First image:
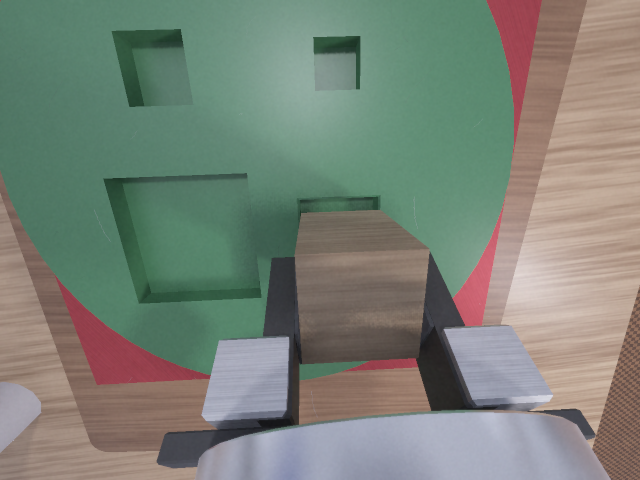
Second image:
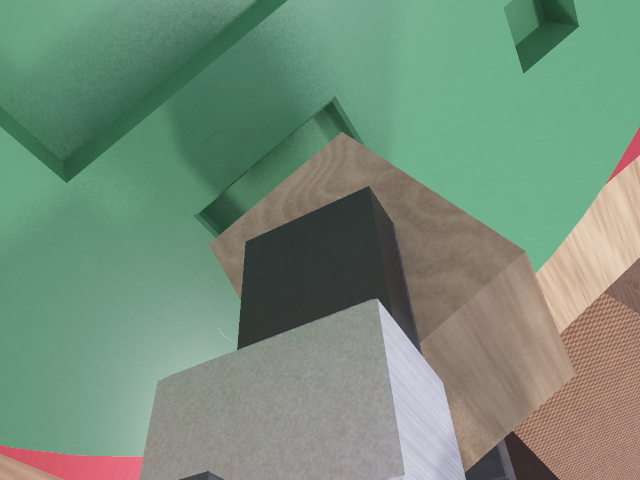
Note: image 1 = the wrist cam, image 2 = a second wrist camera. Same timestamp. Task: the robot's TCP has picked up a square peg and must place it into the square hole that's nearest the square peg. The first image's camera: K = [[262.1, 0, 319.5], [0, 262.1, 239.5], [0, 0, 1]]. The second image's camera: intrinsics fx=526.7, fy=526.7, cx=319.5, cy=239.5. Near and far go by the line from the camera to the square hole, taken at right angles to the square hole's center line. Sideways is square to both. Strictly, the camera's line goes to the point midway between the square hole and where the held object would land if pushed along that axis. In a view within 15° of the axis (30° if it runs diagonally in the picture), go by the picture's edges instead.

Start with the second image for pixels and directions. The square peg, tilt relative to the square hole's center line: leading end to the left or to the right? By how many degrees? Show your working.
Leading end at (318,240)
50 mm back along its center line: (450,383)
If it were straight, that would be at (450,383)
The difference has a component of 0.0 px to the right
At about 6.21 px/mm, that's 0.0 / 6.21 = 0.0 mm
Its back end leans asin(0.0 / 50) = 0° that way
Answer: 0°
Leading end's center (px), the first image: (341,248)
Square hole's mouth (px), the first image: (339,236)
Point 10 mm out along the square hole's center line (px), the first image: (341,242)
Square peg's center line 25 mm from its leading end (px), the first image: (348,269)
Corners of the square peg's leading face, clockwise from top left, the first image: (301,212), (380,209), (377,280), (305,284)
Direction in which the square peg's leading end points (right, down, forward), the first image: [-0.03, -0.31, 0.95]
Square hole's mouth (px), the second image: (310,214)
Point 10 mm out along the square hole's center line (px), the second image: (328,232)
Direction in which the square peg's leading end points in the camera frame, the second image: [-0.43, -0.46, 0.78]
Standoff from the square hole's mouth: 10.0 mm
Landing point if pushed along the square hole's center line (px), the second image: (301,222)
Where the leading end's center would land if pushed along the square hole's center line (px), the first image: (339,242)

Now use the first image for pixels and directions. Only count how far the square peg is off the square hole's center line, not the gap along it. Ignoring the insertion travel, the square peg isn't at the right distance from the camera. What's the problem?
It's too far from the camera.
